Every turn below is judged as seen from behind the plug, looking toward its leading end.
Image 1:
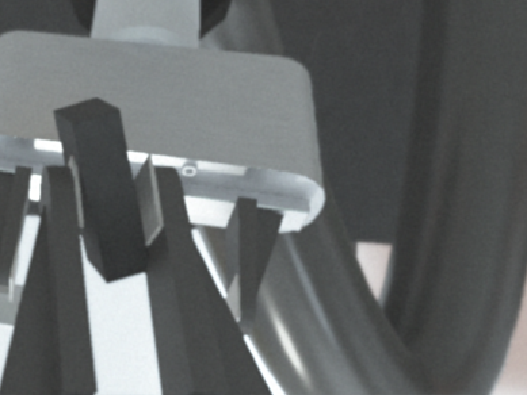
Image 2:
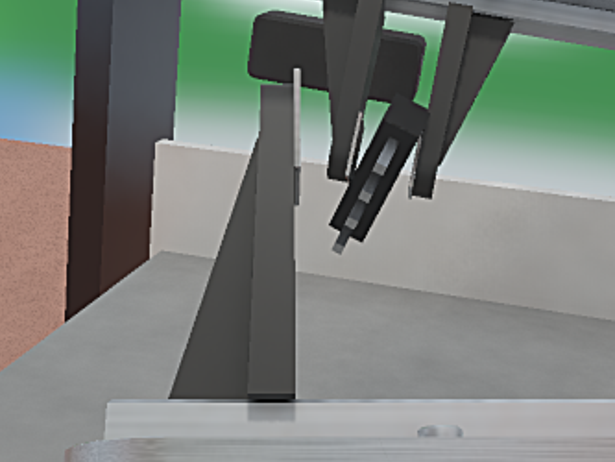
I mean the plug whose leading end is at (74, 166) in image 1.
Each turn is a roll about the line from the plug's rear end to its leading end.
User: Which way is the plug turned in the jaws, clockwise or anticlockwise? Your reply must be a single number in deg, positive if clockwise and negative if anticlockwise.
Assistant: -16
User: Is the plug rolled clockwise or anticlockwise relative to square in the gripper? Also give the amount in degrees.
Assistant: 16 degrees anticlockwise
